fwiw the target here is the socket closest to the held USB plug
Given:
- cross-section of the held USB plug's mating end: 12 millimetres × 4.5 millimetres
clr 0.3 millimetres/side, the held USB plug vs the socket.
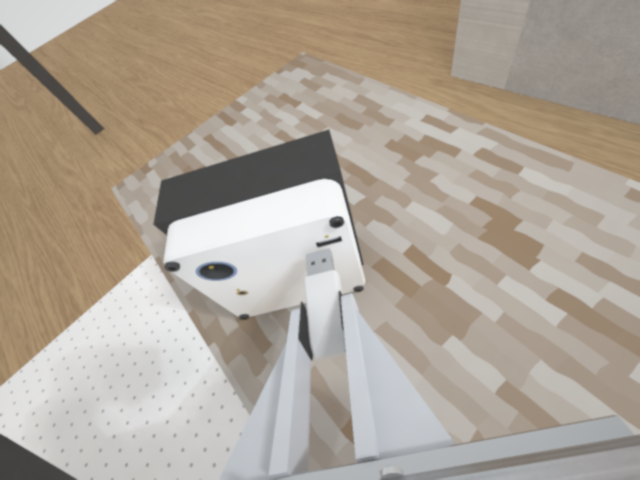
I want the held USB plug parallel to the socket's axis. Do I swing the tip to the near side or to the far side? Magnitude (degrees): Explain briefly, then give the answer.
Tip at [318, 253]
30 mm back along its center line: [326, 315]
If it were straight, that would be at [330, 314]
The difference has a component of 0.3 px to the far side
At about 0.83 px/mm, that's 0.3 / 0.83 = 0.4 mm
Its rear end leans asin(0.4 / 30) = 1° that way, so its tip points to the near side
Answer: far side, 1 degree
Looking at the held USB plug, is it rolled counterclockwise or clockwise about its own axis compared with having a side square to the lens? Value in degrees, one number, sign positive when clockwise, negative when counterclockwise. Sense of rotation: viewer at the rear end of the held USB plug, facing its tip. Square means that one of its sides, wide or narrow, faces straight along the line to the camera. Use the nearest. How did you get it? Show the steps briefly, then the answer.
Across its tip, its midline runs from [306, 256] to [330, 250]
Square to the camera, that would run from [305, 254] to [331, 251]
So it's rolled about 15° counterclockwise
Answer: -15
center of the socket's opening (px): [329, 242]
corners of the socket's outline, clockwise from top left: [315, 242], [341, 235], [342, 241], [317, 247]
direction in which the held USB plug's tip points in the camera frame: [-0.11, -0.84, 0.54]
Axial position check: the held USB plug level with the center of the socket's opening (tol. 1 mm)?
no
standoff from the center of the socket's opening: 4.5 mm
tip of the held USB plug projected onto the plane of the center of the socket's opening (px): [317, 245]
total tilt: 3 degrees
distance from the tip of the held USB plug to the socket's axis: 5.8 mm
